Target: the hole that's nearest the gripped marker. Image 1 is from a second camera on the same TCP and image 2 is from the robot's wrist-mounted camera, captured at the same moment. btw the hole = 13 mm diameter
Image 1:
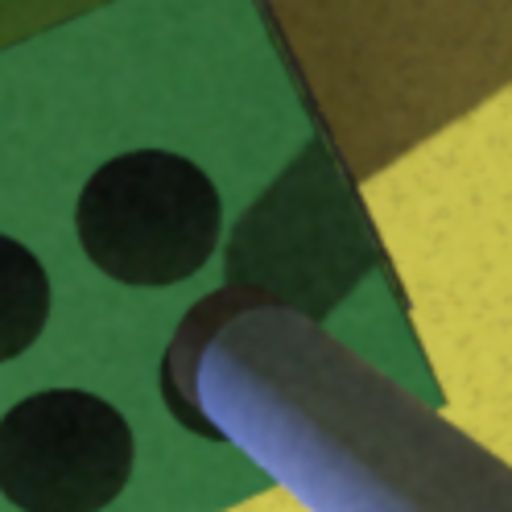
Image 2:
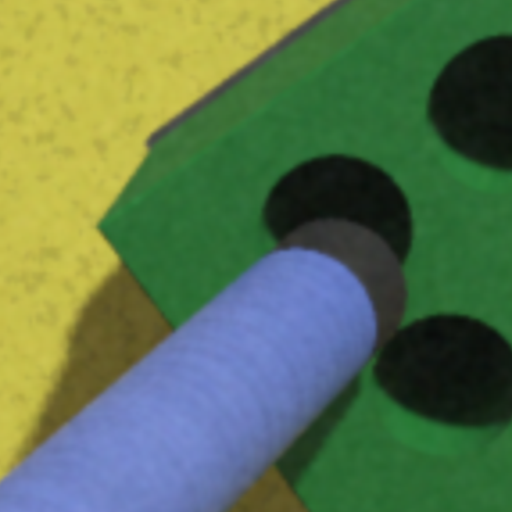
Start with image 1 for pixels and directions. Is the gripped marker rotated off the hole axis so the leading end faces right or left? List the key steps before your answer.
Leading end at (231, 345)
30 mm back along its center line: (361, 451)
If it were straight, that would be at (254, 467)
The difference has a component of 109.0 px right
At about 12.86 px/mm, that's 109.0 / 12.86 = 8.5 mm
Its tail end leans asin(8.5 / 30) = 16° that way, so its leading end points left
=> Left
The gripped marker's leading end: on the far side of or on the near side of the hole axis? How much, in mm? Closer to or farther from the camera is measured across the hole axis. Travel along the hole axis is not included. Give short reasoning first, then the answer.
Image 1: leading end at (231, 345), hole at (230, 376)
Image 2: leading end at (341, 285), hole at (335, 230)
Let g be the gap along the axis, d the offset away from image 1's camera, and s the offset to the right in image 1
s ≈ 0.5 mm
In image 1 it looks -2.7 mm out along the axis: 0.33 g + 0.94 d = -2.7
In image 2 it looks 4.2 mm out along the axis: 0.27 g - 0.78 d + 0.56 s = 4.2
Solving: g = 3.1 mm, d = -4.0 mm
=> Near side, 4.0 mm
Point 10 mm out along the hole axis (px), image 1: (237, 413)
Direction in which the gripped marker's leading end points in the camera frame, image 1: [-0.50, -0.25, 0.83]
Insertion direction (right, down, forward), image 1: [-0.24, -0.28, 0.93]
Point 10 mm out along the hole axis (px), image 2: (325, 263)
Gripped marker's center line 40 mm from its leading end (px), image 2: (134, 482)
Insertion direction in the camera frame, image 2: [0.23, -0.41, 0.88]
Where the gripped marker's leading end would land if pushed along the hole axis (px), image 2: (344, 274)
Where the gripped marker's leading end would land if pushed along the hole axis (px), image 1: (229, 335)
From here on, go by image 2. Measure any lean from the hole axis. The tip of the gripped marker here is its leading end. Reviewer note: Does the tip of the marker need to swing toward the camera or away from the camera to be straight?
The tip needs to swing 8° away from the camera.
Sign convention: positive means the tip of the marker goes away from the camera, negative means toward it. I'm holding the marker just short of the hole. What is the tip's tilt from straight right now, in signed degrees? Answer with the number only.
-8
